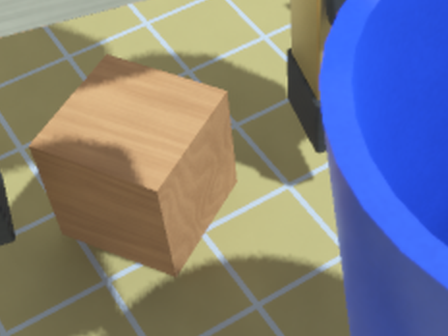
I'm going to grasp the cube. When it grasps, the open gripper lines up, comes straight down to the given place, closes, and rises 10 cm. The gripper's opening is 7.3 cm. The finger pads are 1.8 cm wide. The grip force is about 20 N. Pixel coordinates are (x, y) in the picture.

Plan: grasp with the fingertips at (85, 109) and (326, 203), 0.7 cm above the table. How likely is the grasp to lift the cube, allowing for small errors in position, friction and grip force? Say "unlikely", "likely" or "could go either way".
likely
